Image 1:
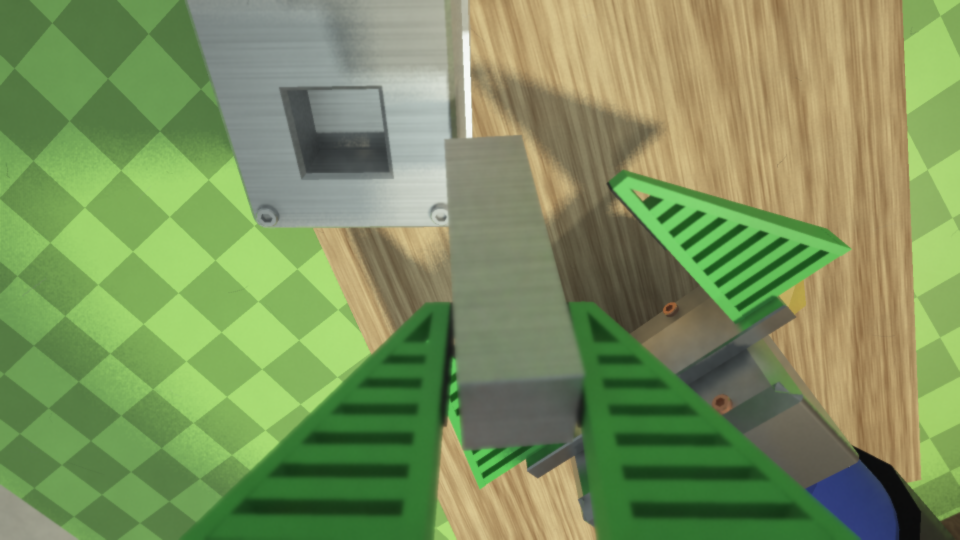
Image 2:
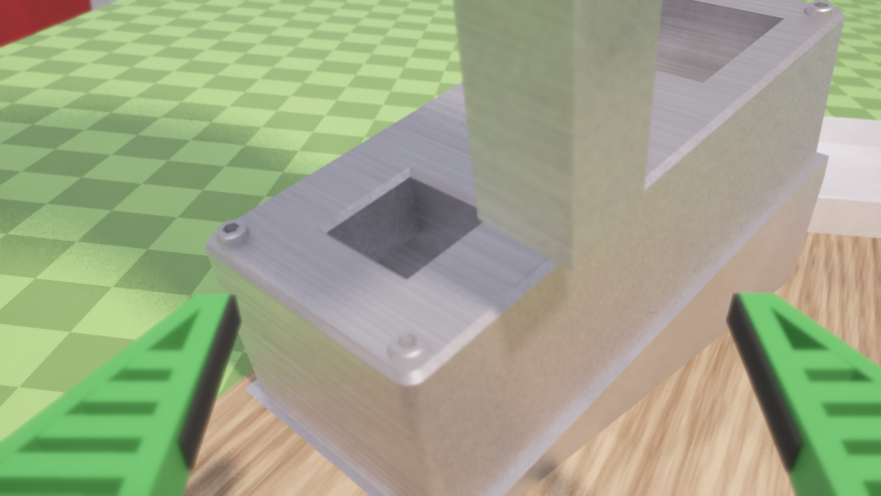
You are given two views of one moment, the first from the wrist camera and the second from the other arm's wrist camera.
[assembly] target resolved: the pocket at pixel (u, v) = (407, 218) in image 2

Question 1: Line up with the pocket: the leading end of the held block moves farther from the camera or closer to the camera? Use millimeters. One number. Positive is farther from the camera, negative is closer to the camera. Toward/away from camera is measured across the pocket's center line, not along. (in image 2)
+28

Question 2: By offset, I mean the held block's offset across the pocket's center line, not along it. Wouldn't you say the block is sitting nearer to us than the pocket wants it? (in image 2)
Yes
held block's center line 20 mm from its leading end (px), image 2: (559, 102)
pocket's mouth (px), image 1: (339, 135)
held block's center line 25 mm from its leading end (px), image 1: (493, 236)
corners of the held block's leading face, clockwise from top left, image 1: (444, 138), (521, 134), (519, 198), (448, 202)
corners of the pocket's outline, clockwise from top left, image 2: (324, 227), (408, 171), (491, 209), (406, 273)
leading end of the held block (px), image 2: (560, 211)

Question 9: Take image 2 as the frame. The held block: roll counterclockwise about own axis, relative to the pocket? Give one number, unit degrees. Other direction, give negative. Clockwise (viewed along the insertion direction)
0
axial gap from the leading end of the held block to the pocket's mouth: 19 mm
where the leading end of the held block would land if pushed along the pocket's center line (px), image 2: (563, 301)
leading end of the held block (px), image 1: (483, 169)
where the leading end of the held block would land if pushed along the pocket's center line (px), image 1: (484, 136)

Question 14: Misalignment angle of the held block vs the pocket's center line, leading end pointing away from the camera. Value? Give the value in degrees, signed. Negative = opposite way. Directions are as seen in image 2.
+7

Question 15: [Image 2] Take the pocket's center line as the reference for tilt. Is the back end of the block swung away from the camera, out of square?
No

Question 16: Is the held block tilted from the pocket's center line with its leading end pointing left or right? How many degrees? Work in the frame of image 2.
0°
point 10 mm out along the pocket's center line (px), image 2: (399, 175)
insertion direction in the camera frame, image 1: [0.02, -0.61, 0.80]
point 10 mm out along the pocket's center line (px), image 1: (330, 152)
